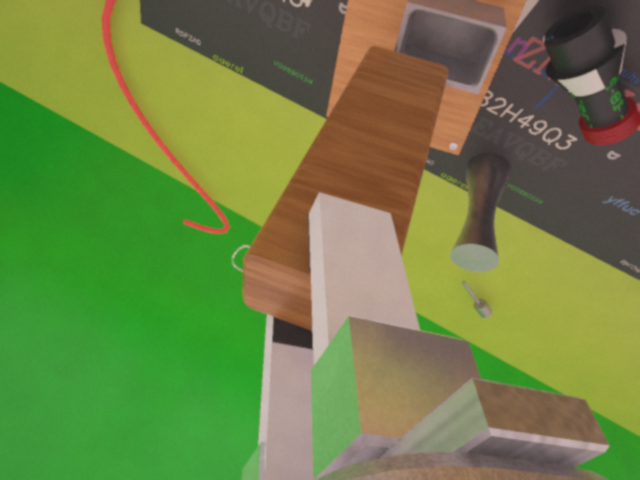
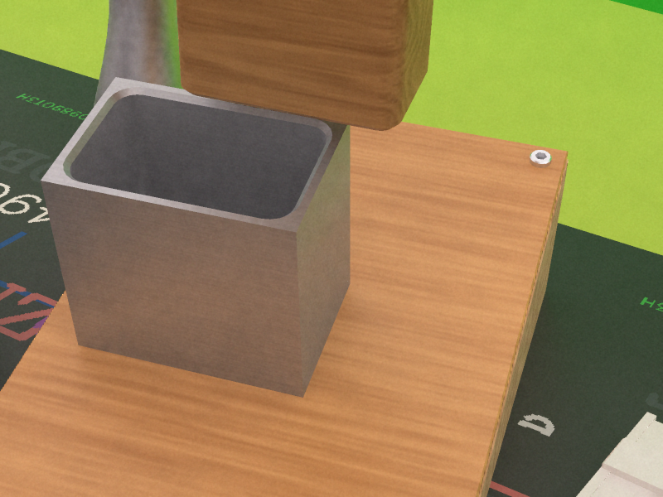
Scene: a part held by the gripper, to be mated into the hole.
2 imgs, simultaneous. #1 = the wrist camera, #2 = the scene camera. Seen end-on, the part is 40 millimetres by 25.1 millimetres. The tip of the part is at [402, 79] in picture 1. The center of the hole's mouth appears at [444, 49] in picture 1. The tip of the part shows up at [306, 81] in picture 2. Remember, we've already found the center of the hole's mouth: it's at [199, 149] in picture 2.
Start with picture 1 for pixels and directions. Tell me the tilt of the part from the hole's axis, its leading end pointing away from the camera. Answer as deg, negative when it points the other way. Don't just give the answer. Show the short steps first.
If it were straight, the part would be seen about 20° from end-on
It's seen about 26° from end-on
Its back end leans 26 - 20 = 6° farther from the camera, so its leading end points closer to the camera
=> -6
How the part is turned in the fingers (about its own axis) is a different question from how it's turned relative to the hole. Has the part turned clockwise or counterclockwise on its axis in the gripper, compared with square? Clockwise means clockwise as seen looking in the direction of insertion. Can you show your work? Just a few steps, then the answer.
Across its leading end, its midline runs from [366, 68] to [439, 90]
Square in the fingers, that would run from [368, 62] to [436, 96]
So it's rolled about 11° counterclockwise
=> Counterclockwise
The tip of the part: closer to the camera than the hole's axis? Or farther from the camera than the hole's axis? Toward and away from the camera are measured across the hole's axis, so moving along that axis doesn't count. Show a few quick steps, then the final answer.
Picture 1: leading end at [402, 79], hole at [444, 49]
Picture 2: leading end at [306, 81], hole at [199, 149]
Let g be the gap along the axis, d the offset away from picture 1's camera, and s the offset to the right in picture 1
s ≈ -14.1 mm
In picture 1 it looks 16.0 mm out along the axis: 0.26 g + 0.96 d + 0.11 s = 16.0
In picture 2 it looks 10.1 mm out along the axis: 0.78 g + 0.56 d + 0.29 s = 10.1
Solving: g = 6.3 mm, d = 16.6 mm
=> Farther
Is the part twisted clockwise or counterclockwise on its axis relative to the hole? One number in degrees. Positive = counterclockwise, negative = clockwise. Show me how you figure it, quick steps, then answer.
Across its leading end, its midline runs from [366, 68] to [439, 90]
Matched to the hole, that would run from [366, 69] to [439, 89]
So it's rolled about 1° clockwise
=> -1
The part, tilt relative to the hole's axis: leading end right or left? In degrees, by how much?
0°
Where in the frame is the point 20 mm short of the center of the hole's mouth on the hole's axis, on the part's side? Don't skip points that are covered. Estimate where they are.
[440, 62]
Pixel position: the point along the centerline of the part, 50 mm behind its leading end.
[380, 131]
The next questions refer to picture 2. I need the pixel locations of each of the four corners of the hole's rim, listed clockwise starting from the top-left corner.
[122, 86], [332, 125], [286, 219], [60, 173]
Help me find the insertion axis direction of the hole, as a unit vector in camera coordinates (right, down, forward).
[0.01, 0.72, 0.69]
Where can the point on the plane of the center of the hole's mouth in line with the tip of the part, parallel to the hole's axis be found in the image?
[306, 109]
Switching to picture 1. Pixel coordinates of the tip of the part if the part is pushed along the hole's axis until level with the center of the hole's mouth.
[404, 75]
